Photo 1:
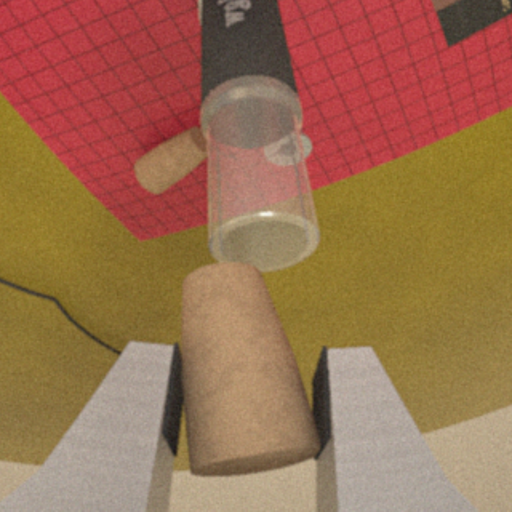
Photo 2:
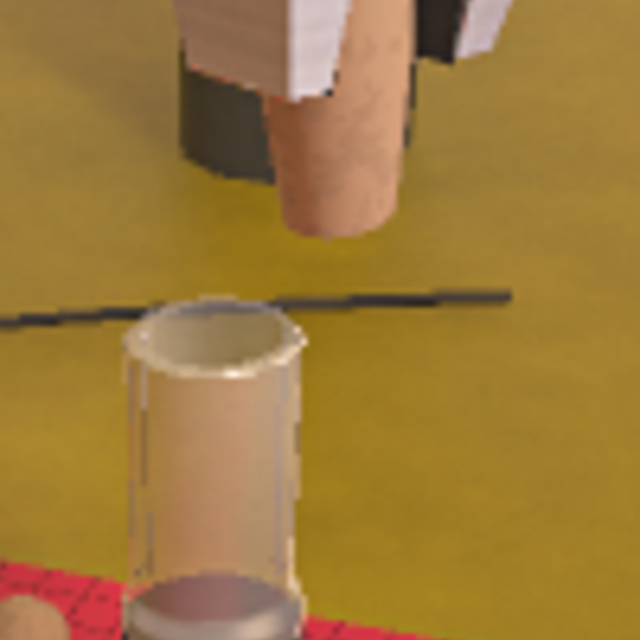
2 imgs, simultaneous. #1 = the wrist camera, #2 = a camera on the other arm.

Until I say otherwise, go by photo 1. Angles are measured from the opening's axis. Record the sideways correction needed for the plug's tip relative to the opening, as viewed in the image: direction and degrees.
Right, 7°
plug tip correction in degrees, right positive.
7
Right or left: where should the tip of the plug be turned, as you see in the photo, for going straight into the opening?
right
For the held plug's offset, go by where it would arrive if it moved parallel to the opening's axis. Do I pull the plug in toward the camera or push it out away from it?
Push it out away from the camera, 13.4 mm.
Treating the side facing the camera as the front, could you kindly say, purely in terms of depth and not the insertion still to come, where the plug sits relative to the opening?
In front of it
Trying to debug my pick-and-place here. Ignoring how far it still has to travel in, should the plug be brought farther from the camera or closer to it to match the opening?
Farther
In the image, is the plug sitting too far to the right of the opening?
No
